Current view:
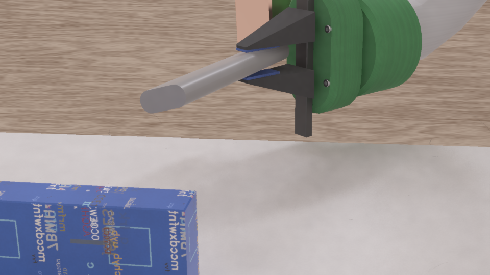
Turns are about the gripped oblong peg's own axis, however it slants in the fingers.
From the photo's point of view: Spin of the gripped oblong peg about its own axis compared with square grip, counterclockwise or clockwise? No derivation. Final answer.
counterclockwise
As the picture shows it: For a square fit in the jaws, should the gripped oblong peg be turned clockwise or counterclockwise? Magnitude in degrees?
17° clockwise
